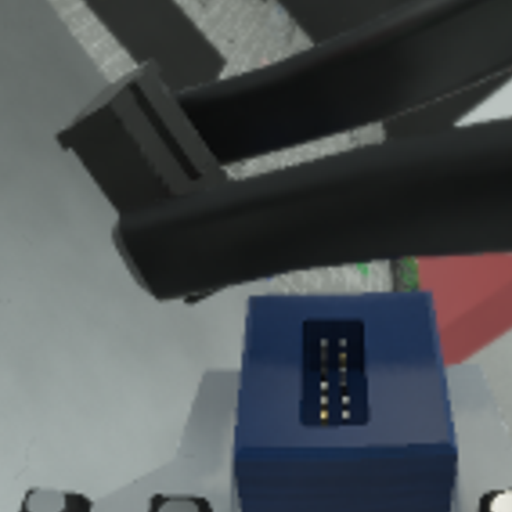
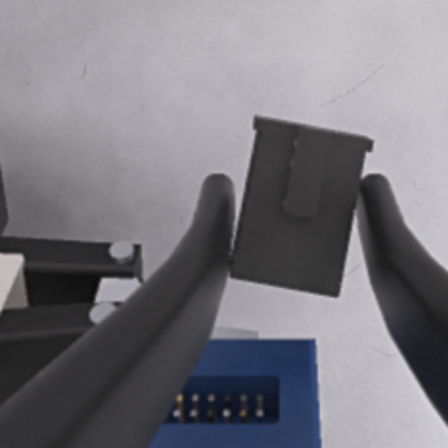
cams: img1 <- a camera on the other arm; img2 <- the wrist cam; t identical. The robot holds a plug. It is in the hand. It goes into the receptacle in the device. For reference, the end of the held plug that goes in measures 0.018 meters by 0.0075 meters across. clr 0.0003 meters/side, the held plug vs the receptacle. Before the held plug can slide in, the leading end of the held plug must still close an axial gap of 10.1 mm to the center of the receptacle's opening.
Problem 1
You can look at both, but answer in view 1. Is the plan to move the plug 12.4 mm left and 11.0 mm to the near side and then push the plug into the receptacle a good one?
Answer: No. That move goes the wrong way. Tilt the plug's rear end 29° right and 16° to the near side, pivoting on its leading end. Shift the plug 12.4 mm right and 11.0 mm to the near side. Then push it straight in.

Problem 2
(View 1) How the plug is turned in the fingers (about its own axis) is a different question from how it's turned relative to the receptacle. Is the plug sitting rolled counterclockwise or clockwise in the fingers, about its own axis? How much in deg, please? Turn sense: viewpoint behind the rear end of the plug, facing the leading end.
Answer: Counterclockwise, 3°
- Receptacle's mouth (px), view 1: [333, 369]
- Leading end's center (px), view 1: [224, 259]
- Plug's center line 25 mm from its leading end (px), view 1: [109, 97]
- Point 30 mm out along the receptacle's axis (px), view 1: [327, 170]
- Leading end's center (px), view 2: [282, 282]
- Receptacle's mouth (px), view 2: [218, 398]
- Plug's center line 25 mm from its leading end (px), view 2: [311, 130]
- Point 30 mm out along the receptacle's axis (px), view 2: [209, 251]
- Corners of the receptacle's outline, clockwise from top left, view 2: [161, 375], [279, 375], [279, 424], [153, 424]
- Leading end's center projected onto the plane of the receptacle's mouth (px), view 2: [282, 325]
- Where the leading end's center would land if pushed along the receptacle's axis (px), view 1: [231, 317]

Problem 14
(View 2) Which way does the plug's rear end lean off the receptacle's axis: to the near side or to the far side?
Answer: Far side

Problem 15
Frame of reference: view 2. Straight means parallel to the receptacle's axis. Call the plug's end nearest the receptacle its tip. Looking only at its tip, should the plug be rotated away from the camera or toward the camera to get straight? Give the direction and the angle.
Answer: Away from the camera, 31°
